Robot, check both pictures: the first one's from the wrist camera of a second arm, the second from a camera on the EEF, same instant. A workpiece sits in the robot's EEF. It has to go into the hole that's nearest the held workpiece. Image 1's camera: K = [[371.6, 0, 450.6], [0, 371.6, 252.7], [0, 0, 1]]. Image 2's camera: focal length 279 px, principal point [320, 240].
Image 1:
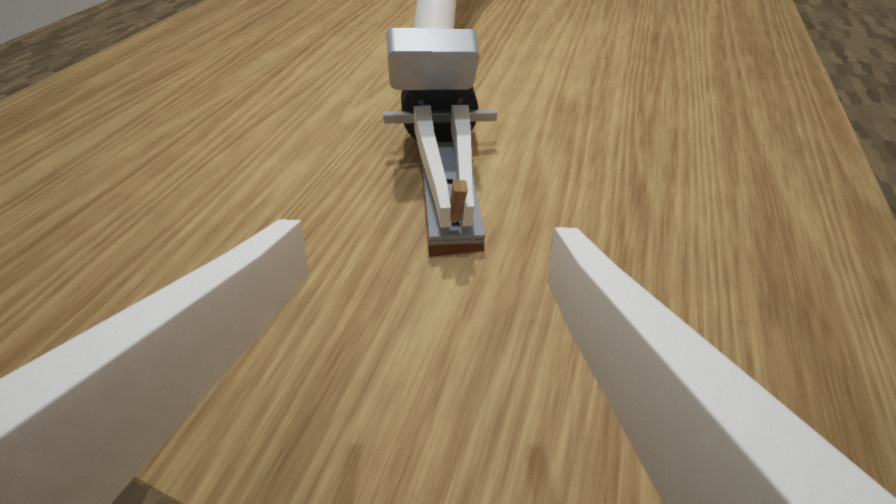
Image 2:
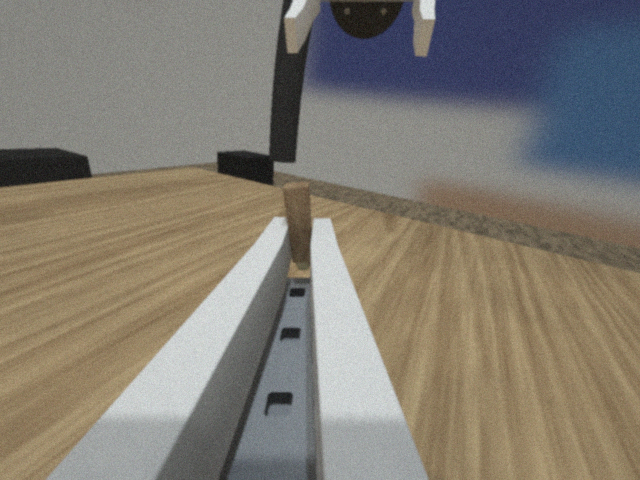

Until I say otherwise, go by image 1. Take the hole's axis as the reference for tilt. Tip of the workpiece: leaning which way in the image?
Left
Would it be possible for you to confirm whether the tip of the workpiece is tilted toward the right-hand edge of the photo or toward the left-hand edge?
It is tilted toward the left-hand edge.
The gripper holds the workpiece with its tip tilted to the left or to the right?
The tip is tilted to the left.
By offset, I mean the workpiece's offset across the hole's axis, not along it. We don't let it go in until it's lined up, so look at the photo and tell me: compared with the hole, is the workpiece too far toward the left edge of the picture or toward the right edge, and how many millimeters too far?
Toward the left edge, 1.8 mm
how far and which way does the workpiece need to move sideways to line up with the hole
1.8 mm right
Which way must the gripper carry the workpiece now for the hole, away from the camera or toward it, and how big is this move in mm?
Away from the camera, 5.0 mm.
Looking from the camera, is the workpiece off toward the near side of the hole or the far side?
Near side
